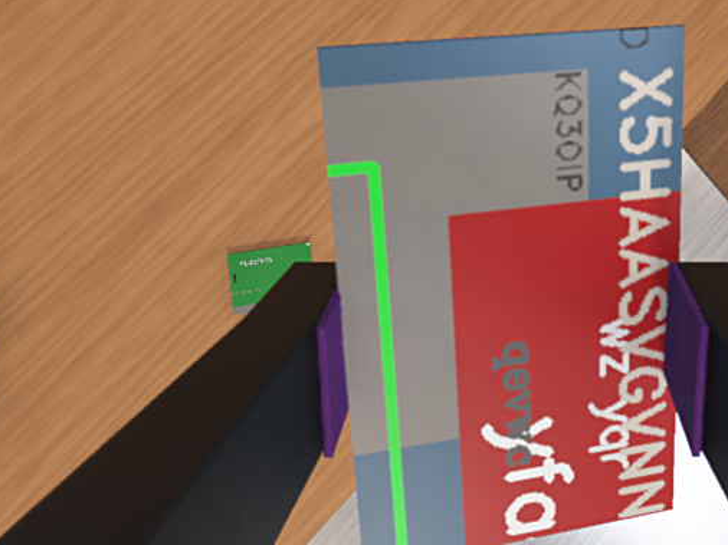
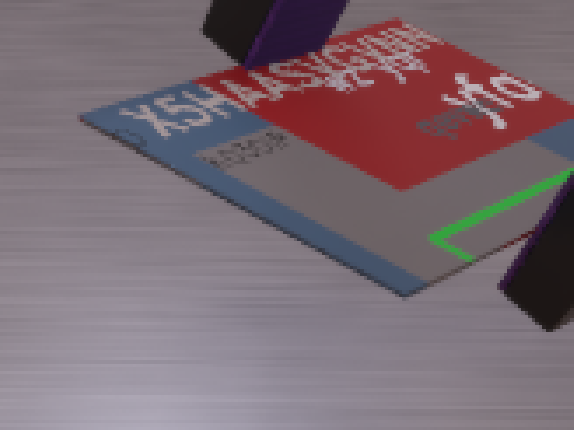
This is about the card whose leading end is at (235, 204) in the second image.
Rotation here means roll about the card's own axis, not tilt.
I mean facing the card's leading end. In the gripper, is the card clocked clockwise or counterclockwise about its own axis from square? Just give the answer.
counterclockwise

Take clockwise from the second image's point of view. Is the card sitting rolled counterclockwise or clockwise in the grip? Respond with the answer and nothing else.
counterclockwise

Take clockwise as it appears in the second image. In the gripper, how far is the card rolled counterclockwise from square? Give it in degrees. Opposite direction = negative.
13

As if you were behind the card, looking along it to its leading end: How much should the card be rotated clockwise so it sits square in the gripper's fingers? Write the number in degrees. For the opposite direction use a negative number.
-13
